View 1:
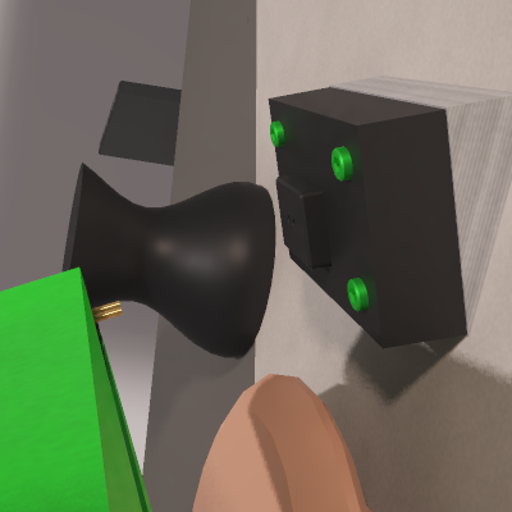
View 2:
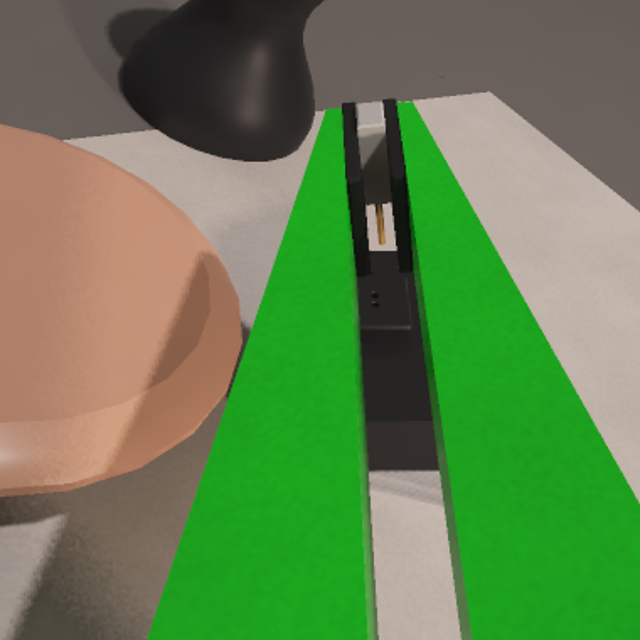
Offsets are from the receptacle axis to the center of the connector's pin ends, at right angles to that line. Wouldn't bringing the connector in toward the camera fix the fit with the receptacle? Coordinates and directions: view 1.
No
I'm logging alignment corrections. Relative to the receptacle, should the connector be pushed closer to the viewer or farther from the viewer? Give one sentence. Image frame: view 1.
It should be pushed farther from the viewer.
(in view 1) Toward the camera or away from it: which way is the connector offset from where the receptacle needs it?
Toward
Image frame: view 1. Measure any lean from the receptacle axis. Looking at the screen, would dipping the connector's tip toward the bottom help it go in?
Yes
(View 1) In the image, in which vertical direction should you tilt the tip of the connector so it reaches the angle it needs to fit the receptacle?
Down
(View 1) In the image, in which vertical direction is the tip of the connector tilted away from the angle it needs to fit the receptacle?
Up
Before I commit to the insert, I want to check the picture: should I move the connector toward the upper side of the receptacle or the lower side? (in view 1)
Move it toward the upper side in the picture.
